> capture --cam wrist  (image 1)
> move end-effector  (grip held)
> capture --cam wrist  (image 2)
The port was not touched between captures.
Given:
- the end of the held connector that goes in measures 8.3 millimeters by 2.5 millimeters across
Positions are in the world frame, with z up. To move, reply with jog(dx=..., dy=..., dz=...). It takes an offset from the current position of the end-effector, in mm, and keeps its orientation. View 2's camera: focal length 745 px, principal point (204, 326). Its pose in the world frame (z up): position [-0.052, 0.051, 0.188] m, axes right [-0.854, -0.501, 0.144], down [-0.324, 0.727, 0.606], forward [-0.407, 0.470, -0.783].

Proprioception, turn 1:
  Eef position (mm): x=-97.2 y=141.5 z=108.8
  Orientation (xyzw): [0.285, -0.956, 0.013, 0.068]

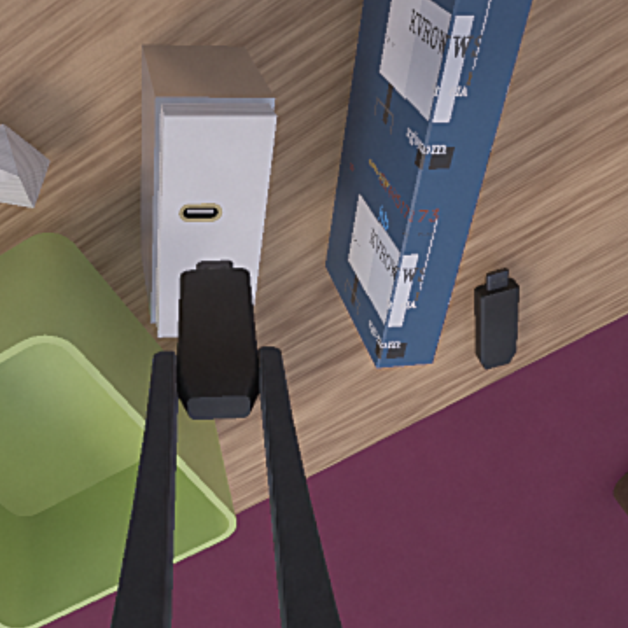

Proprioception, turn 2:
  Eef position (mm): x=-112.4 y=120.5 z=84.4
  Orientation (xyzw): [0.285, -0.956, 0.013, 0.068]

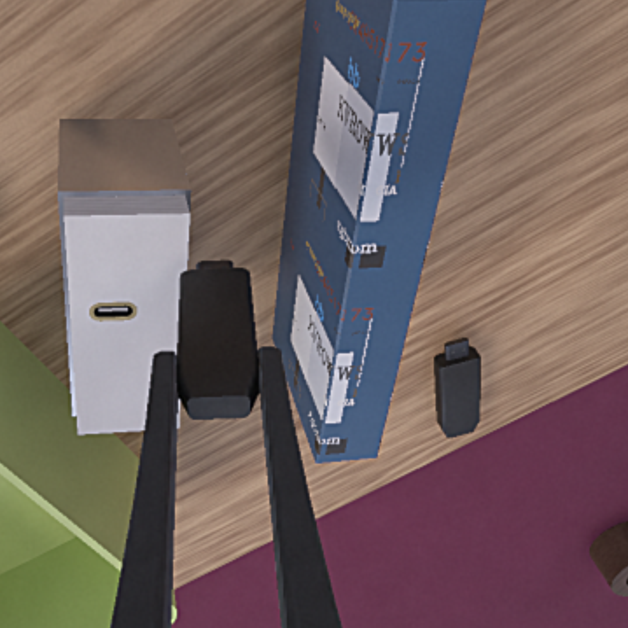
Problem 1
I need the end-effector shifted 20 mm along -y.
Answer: jog(dx=0.0, dy=-20.0, dz=0.0)
